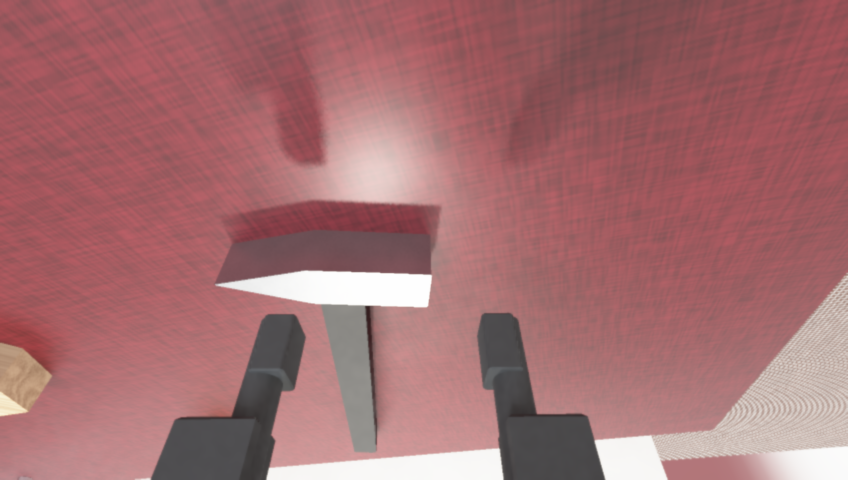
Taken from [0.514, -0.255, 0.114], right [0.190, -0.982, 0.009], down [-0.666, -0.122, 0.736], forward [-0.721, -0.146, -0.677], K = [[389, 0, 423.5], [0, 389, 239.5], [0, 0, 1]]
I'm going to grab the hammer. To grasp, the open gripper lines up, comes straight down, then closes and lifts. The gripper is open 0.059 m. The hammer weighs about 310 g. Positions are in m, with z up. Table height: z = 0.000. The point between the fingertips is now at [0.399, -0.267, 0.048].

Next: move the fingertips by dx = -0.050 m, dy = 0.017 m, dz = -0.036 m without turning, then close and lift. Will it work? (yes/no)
yes
